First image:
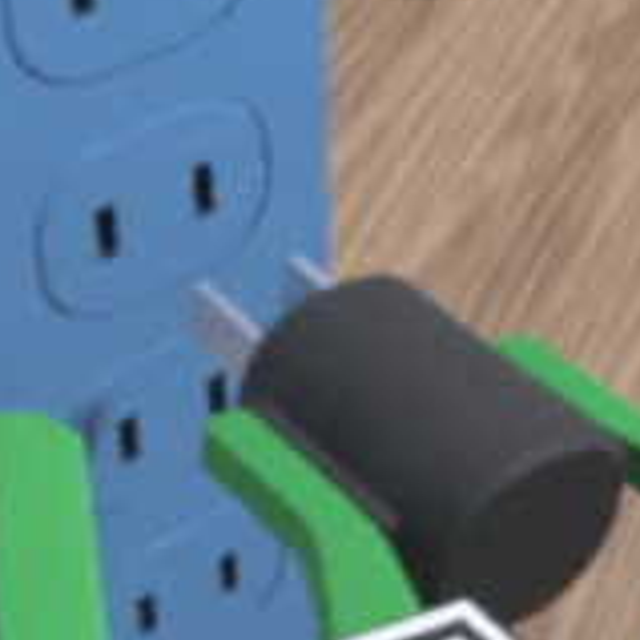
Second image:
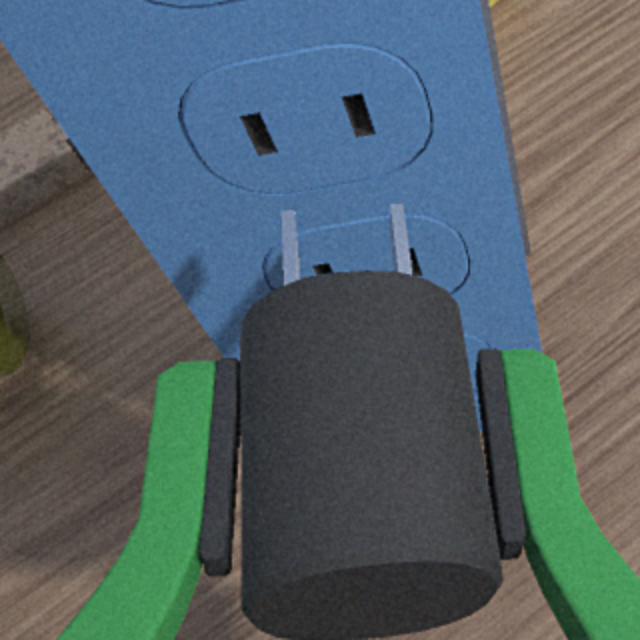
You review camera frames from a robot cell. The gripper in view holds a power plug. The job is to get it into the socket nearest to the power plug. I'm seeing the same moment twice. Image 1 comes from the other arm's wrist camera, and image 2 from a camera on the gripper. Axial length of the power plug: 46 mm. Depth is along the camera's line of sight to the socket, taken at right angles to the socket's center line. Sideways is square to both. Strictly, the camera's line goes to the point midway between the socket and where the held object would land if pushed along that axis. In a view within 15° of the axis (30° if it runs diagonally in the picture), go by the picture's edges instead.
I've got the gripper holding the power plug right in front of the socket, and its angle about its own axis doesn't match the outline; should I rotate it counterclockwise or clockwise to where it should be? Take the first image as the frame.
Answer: Rotate it 13° counterclockwise.

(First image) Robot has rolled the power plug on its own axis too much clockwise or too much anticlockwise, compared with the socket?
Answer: clockwise

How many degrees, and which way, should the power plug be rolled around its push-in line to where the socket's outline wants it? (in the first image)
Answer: 13° counterclockwise.

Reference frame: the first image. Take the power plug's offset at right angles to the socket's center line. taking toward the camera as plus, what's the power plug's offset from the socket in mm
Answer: -5.4 mm

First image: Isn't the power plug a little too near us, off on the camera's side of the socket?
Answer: No

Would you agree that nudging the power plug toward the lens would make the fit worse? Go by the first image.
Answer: No

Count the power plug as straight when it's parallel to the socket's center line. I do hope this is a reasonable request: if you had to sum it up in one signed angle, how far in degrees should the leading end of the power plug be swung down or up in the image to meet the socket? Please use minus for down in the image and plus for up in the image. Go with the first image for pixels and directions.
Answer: +2°

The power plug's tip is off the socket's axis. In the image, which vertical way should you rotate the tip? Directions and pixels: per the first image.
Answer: Up

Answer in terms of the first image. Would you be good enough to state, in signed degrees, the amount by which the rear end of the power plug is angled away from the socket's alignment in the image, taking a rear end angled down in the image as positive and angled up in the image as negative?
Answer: -2°
